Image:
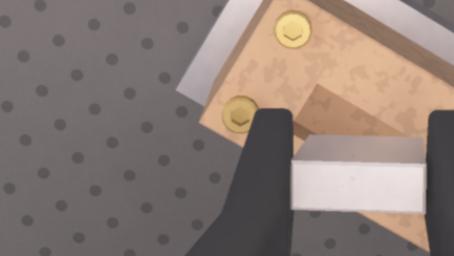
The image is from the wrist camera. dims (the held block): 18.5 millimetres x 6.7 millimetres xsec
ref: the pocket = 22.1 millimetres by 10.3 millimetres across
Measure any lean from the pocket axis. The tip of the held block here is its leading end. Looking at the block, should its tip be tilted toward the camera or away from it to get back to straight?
toward

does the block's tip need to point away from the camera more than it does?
no

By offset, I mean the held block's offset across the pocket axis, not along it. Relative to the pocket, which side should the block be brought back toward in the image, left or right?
Left

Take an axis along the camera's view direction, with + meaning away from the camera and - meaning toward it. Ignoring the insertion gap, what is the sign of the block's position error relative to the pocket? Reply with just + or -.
-

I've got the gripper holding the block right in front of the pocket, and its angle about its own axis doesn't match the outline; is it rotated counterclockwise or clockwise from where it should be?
It's rotated 31° counterclockwise from where it should be.

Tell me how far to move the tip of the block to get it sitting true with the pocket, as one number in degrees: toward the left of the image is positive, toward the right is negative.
5°
